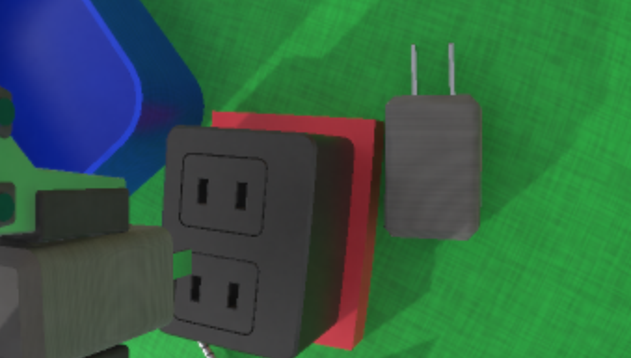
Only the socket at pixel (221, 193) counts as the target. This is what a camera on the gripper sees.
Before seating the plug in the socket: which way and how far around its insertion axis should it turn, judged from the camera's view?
clockwise 5°

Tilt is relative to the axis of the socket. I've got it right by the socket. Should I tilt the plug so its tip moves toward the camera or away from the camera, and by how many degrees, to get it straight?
Tip away from the camera, 4°

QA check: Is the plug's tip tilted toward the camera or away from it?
The tip is tilted 4° toward the camera.

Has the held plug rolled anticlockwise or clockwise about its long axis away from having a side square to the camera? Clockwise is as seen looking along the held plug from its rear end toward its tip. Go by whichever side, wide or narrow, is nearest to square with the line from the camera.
clockwise

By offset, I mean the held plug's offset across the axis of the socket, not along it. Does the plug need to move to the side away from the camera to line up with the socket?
No

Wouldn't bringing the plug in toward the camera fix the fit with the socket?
Yes

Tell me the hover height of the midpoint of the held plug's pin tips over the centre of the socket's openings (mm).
26 mm

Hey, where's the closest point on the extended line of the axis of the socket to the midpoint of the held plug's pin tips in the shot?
(176, 198)

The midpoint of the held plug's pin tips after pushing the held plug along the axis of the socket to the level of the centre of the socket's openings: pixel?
(215, 246)
